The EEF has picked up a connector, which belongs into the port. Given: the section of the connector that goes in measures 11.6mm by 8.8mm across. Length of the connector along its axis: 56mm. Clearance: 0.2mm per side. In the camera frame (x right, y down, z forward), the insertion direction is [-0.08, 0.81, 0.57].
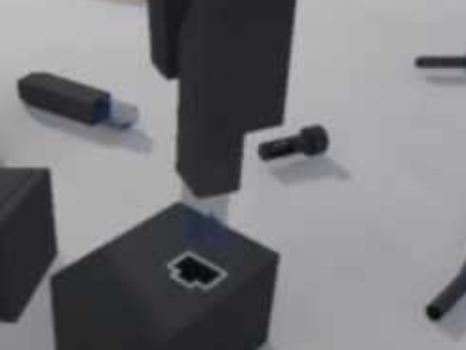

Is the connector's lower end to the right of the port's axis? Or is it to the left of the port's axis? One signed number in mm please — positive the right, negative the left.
1.0
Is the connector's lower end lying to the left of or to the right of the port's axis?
right
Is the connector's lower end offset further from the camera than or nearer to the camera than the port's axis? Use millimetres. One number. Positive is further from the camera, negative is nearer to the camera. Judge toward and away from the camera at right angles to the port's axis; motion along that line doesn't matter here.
-0.3
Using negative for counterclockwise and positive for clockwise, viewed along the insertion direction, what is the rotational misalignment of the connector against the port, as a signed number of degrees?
+27°
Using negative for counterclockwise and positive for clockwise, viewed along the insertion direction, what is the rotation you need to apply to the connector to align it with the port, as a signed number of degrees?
-27°
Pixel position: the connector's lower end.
(203, 233)
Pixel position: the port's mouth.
(197, 270)
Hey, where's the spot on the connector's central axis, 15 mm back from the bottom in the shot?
(207, 181)
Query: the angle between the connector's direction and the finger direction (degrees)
6
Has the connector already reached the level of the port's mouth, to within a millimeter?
no
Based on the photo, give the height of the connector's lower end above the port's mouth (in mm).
12.2
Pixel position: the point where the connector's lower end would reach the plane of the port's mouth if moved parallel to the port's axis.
(201, 271)
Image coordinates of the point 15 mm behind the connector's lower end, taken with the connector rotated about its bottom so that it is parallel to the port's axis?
(207, 182)
